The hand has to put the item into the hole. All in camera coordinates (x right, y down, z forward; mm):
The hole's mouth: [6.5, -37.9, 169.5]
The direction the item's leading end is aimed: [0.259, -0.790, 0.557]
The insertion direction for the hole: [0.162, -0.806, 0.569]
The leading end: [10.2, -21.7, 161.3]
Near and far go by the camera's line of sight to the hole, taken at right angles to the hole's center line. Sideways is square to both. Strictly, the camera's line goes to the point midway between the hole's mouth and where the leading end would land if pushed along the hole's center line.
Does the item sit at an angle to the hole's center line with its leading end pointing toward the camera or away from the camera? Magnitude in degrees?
Toward, 0.5°
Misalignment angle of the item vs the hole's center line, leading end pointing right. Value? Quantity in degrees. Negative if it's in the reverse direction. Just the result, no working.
5.6
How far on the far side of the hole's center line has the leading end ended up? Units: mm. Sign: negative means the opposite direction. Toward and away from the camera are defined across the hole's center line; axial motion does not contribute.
2.0
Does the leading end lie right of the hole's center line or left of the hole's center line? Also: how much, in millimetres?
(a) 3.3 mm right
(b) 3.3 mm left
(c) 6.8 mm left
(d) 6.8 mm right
d
